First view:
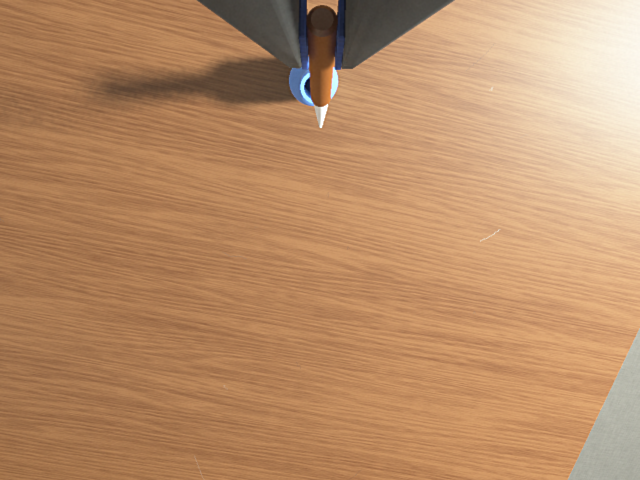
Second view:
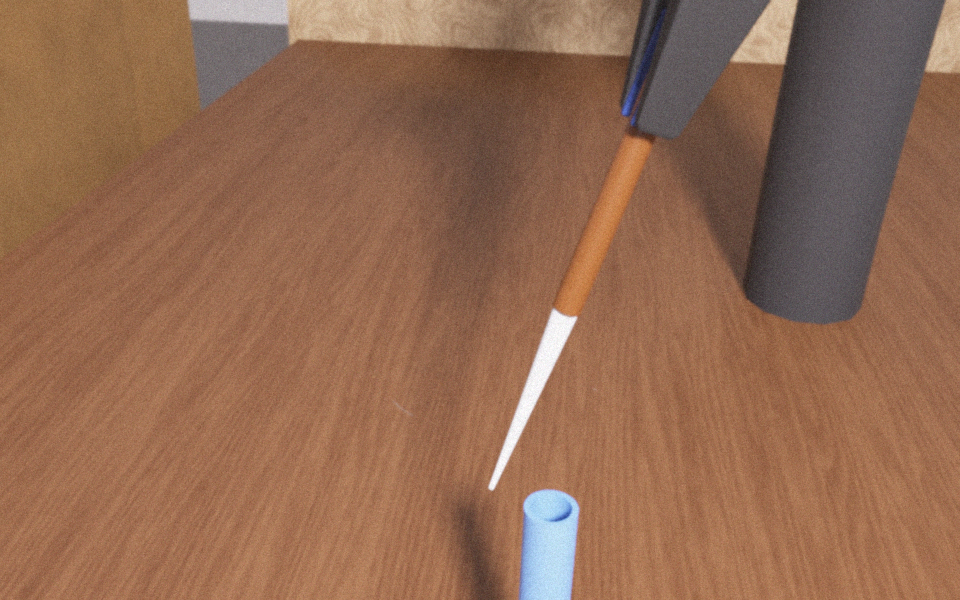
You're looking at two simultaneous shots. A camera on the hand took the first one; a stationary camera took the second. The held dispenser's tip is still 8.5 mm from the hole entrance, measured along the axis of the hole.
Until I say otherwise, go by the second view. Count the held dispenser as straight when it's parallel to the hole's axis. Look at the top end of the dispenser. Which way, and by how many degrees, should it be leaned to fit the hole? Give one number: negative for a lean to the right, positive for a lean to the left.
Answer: +17°
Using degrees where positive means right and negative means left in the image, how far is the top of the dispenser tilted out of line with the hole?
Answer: 17°
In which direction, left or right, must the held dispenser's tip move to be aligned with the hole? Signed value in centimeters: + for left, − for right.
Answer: -1.51
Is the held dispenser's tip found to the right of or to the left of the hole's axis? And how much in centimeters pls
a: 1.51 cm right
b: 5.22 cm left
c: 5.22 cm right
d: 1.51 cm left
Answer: d
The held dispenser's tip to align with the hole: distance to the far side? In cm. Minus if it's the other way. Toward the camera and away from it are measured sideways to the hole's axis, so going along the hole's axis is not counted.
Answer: 0.45
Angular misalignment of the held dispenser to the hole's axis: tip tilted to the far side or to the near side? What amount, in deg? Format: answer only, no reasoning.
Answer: near side, 5°
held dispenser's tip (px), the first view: (320, 126)
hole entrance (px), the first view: (316, 87)
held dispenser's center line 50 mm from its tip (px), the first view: (320, 97)
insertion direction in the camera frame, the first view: [-0.03, -0.33, 0.94]
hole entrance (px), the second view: (551, 507)
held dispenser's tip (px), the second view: (491, 488)
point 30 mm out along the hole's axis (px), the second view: (558, 408)
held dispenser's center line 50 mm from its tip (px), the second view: (565, 311)
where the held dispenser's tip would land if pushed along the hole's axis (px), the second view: (490, 515)
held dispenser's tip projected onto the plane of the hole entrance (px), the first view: (319, 124)
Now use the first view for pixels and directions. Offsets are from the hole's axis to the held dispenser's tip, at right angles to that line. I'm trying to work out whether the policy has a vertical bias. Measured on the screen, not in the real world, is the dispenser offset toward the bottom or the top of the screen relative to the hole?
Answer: Bottom
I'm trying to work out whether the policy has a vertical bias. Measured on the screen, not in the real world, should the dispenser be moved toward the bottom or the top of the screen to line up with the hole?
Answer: Top
